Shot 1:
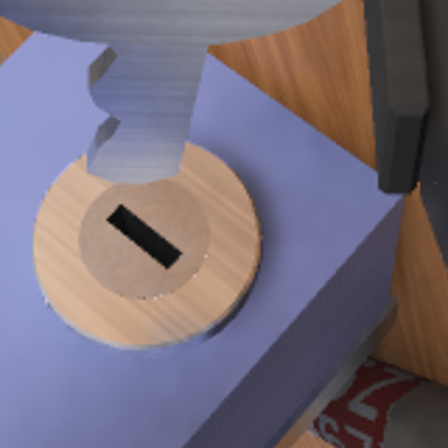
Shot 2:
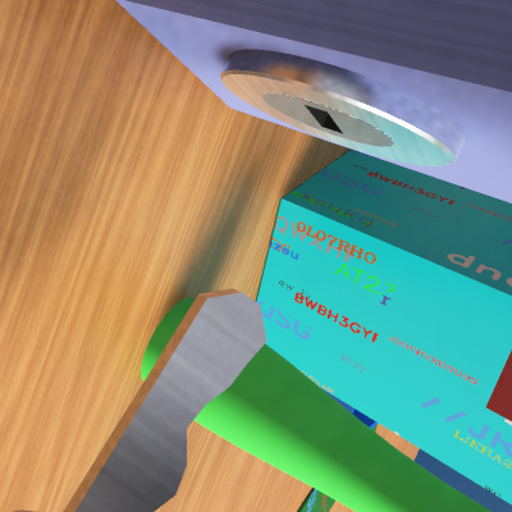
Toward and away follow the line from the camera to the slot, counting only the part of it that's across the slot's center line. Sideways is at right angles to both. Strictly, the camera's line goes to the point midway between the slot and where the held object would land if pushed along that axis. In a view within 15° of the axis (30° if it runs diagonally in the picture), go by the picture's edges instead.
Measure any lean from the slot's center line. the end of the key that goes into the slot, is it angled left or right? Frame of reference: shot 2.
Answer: right

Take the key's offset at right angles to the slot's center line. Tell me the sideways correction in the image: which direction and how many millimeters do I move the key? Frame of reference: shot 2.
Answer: Left, 1 mm

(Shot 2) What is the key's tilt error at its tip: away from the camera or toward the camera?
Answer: The tip is off by 10° away from the camera.

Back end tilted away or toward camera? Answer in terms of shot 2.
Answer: toward

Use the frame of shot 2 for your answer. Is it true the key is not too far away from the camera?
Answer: Yes
